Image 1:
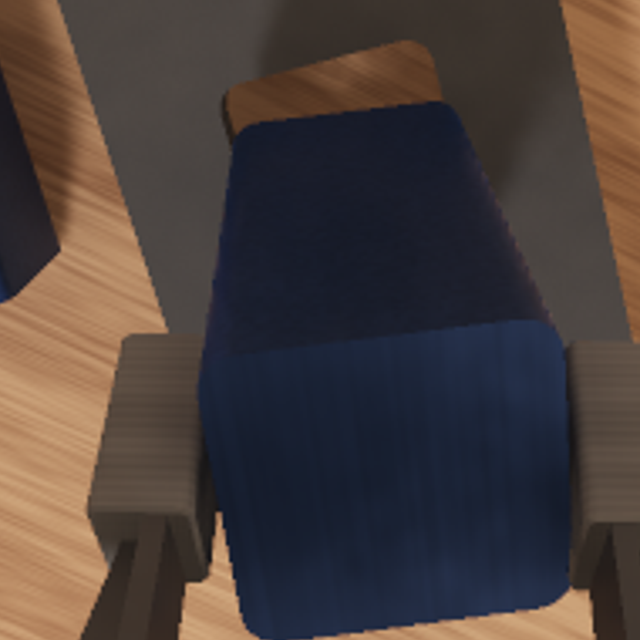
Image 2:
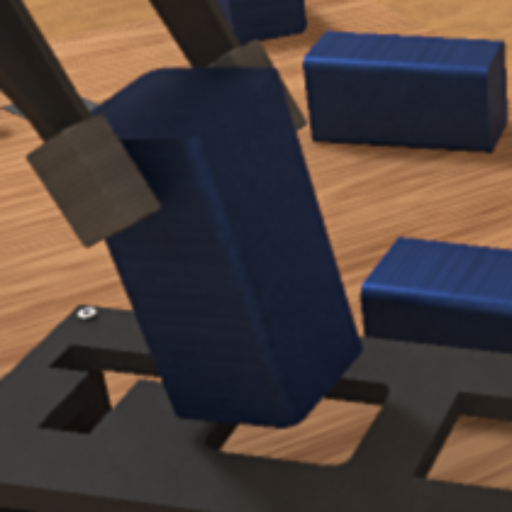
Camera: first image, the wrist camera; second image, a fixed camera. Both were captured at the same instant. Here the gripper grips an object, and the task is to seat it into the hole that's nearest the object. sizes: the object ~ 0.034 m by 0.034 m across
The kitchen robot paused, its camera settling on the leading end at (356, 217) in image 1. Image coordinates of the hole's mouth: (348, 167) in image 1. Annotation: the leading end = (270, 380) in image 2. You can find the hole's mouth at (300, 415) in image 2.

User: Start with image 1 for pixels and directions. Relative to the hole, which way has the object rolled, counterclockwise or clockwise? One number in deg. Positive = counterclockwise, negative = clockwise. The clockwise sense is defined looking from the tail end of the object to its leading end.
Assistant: -9

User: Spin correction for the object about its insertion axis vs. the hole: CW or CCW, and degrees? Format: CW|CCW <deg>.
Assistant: CCW 9

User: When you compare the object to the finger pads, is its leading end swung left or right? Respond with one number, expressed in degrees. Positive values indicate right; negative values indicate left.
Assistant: -5

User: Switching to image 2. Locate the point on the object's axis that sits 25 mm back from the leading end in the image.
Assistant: (237, 287)

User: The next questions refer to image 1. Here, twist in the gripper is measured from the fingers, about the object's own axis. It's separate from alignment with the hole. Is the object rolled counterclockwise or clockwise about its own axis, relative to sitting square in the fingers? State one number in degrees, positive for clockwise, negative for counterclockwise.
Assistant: -6

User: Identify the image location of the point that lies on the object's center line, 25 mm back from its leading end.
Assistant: (367, 289)

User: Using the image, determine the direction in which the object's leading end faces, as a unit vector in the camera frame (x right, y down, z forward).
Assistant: [-0.07, -0.40, 0.91]

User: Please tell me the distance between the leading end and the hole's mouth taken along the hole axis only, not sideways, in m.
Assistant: 0.0089

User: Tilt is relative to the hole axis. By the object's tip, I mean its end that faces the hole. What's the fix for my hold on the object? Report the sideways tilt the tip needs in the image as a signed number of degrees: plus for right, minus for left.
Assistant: 5°

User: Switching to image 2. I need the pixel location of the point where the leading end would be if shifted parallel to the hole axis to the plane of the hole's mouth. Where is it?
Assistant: (275, 412)

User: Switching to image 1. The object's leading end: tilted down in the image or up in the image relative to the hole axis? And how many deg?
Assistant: 8 degrees up

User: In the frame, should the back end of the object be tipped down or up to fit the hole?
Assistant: up

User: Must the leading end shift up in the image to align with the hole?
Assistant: Yes

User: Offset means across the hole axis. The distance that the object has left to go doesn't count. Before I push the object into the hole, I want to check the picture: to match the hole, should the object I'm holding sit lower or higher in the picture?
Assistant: higher

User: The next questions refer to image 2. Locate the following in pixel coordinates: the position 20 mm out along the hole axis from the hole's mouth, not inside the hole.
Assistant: (289, 341)

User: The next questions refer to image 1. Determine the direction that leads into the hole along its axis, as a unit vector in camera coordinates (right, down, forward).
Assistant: [0.02, -0.27, 0.96]

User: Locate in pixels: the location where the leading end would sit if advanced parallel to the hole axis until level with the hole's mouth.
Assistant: (358, 203)

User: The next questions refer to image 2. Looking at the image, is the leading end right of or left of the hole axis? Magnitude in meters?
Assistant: 0.0055 m left

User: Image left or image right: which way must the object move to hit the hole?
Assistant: Image right
